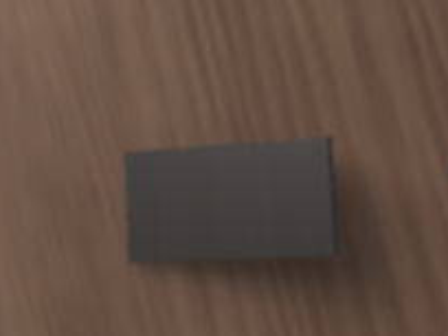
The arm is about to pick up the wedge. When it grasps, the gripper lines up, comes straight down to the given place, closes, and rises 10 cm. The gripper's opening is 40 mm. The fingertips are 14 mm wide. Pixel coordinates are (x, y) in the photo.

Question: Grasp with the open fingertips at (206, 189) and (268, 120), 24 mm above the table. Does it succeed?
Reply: No.
